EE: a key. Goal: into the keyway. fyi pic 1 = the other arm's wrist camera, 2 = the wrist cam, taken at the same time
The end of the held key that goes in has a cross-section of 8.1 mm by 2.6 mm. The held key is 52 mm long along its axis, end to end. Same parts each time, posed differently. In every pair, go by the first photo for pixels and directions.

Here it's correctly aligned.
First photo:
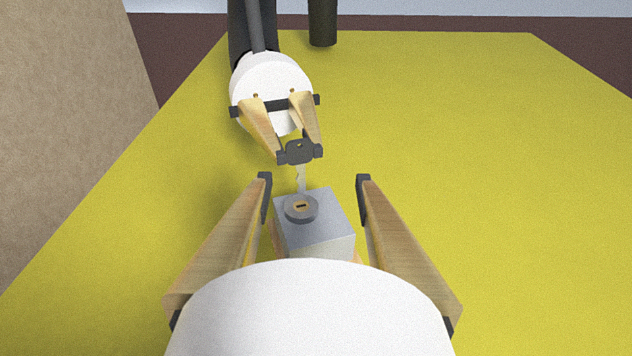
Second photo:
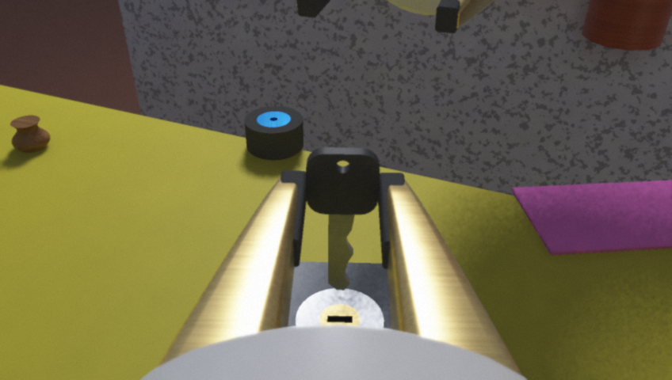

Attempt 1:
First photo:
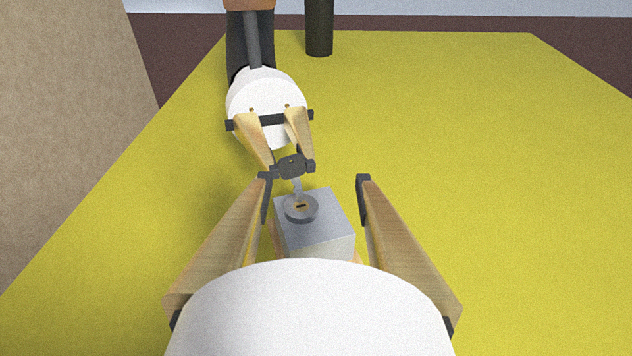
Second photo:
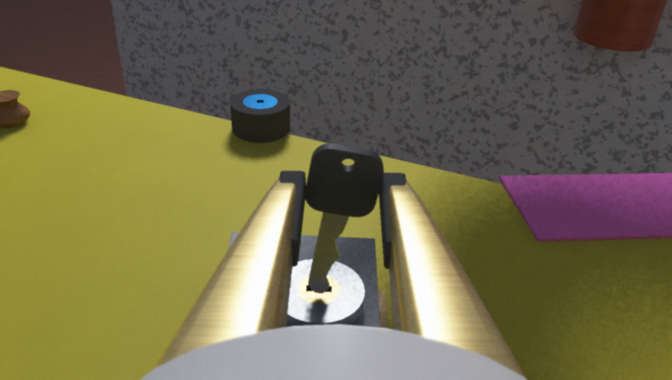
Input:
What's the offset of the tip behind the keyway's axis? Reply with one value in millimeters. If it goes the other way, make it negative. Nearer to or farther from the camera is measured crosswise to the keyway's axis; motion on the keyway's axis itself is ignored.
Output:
3.2
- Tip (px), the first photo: (300, 201)
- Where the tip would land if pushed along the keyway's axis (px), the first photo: (300, 203)

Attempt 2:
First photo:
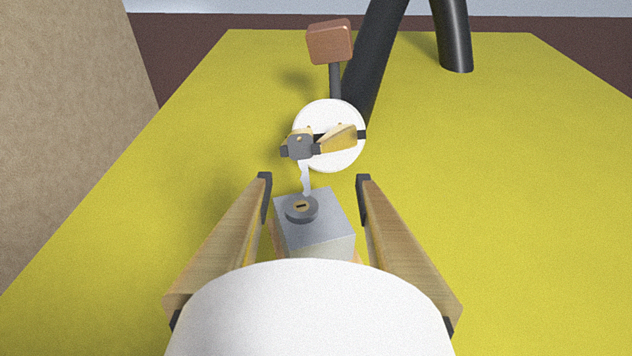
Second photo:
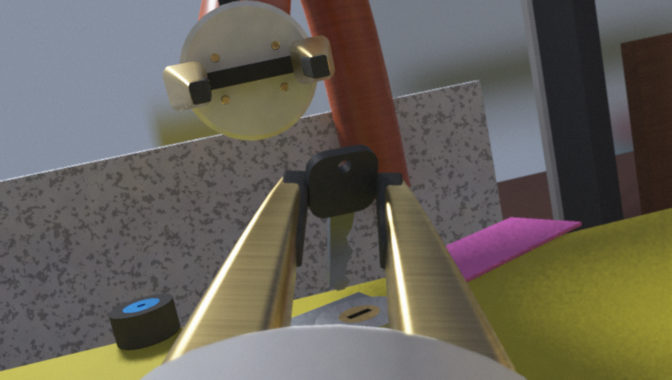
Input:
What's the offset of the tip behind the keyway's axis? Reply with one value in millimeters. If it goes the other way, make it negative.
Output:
0.6
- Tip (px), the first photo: (306, 196)
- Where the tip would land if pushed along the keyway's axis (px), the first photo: (306, 205)

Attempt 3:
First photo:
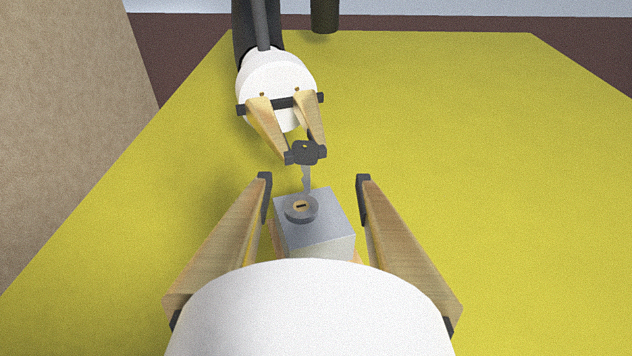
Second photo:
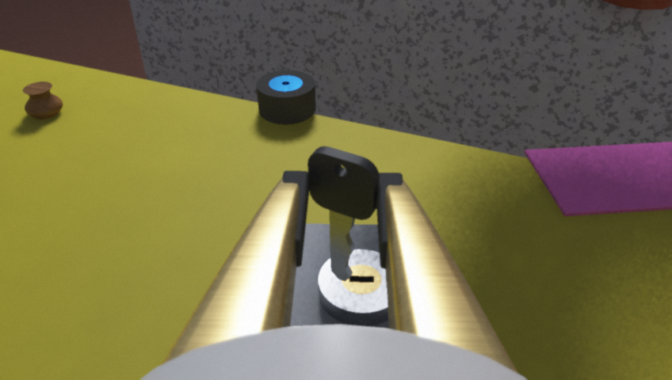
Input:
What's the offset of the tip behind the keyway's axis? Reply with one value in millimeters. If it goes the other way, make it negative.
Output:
7.4
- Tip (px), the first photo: (306, 194)
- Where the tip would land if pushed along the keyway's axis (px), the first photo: (306, 199)
